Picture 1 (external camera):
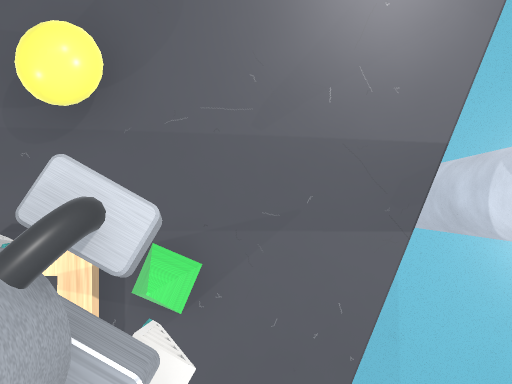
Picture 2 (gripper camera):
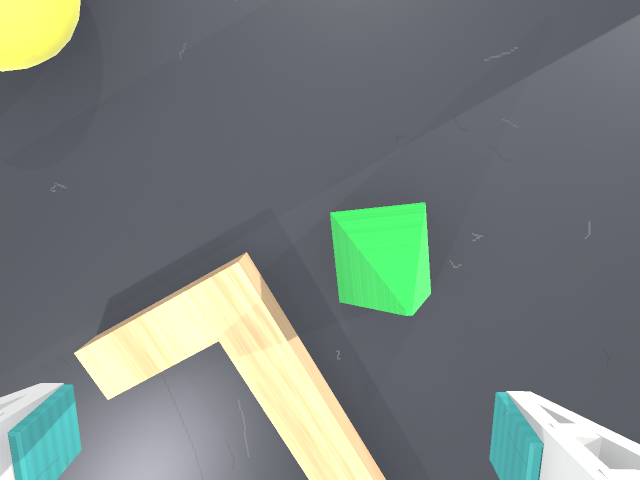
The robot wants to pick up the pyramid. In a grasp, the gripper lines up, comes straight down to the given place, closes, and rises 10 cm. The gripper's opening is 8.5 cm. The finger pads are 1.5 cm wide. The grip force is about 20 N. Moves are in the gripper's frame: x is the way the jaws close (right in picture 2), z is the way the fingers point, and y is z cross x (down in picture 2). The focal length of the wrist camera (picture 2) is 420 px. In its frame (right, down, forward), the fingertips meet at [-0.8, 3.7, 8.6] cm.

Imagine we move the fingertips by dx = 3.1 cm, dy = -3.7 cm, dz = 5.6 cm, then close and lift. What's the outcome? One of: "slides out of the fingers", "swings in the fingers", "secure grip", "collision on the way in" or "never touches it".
never touches it
